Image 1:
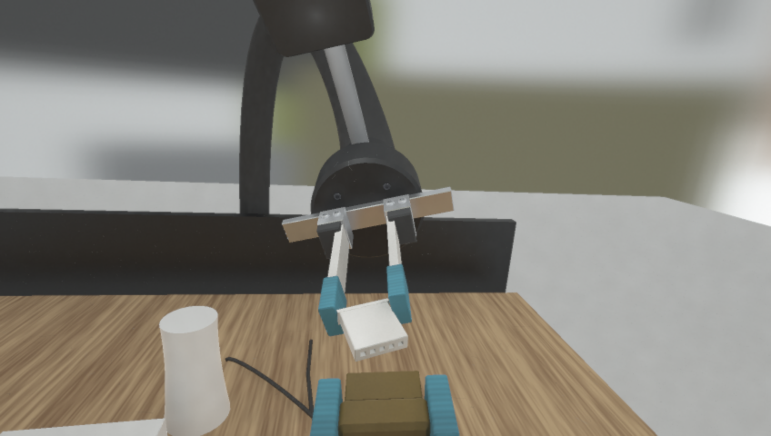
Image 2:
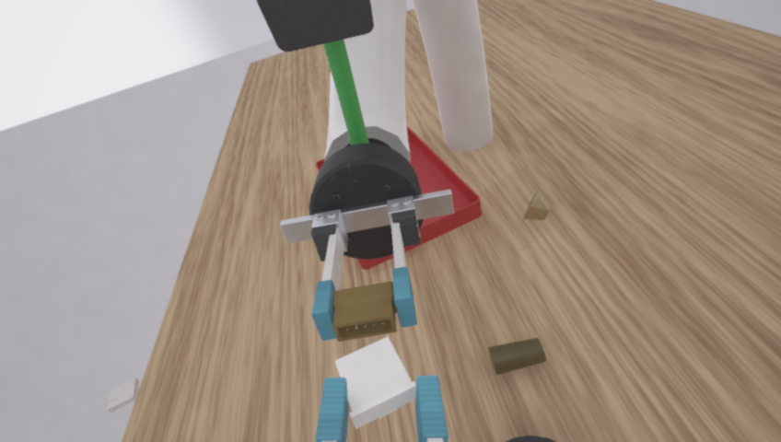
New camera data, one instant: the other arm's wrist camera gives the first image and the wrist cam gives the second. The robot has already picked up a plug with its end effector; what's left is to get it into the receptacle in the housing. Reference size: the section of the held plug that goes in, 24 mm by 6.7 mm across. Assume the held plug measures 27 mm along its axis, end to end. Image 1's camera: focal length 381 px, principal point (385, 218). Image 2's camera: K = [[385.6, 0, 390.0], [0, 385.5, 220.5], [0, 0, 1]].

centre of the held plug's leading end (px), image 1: (382, 348)
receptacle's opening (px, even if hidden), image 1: (383, 381)
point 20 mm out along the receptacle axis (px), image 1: (382, 343)
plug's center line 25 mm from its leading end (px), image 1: (364, 312)
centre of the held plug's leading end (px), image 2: (363, 353)
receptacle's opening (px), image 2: (365, 329)
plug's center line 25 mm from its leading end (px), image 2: (384, 402)
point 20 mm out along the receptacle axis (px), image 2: (364, 365)
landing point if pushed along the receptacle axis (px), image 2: (364, 326)
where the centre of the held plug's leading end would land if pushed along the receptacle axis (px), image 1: (382, 378)

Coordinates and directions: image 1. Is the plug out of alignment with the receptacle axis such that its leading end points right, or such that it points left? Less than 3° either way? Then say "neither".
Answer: right

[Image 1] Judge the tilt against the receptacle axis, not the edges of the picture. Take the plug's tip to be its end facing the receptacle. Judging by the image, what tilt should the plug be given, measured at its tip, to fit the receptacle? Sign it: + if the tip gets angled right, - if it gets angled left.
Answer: -18.9°

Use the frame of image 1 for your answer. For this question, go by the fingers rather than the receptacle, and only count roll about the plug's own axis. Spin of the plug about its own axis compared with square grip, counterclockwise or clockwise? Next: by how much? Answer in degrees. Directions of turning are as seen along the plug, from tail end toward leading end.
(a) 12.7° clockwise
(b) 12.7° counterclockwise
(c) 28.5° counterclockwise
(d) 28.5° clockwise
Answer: b

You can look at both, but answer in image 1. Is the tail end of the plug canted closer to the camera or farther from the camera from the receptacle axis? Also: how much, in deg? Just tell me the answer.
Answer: farther, 0.5°

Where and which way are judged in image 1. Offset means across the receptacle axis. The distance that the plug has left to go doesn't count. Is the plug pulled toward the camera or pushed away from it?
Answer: pulled

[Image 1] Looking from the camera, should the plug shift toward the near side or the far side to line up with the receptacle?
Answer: Far side
